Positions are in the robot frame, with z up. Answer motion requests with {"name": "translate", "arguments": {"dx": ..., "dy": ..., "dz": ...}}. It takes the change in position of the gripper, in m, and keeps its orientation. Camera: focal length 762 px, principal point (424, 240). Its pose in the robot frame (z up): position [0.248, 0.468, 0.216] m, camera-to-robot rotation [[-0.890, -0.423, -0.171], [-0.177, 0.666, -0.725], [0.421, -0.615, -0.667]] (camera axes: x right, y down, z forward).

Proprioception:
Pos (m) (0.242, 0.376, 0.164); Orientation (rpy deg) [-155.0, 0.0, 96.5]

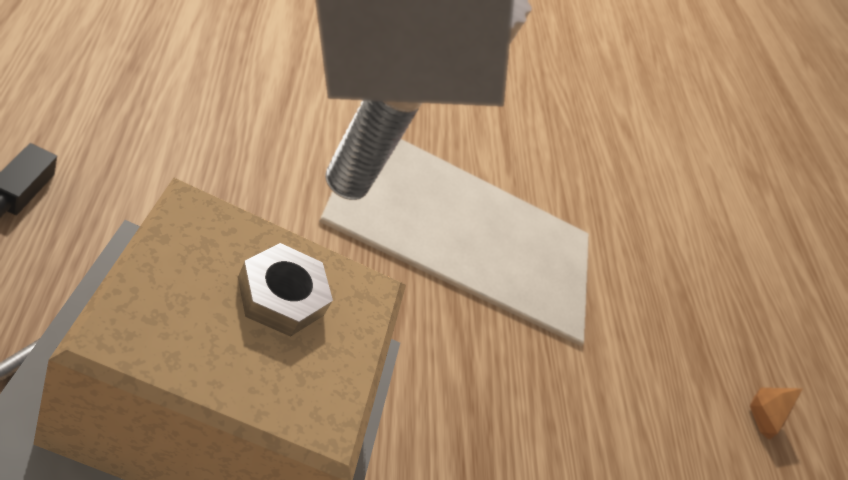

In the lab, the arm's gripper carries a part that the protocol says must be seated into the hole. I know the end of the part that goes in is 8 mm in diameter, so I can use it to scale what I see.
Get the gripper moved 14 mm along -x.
{"name": "translate", "arguments": {"dx": -0.014, "dy": 0.000, "dz": 0.000}}
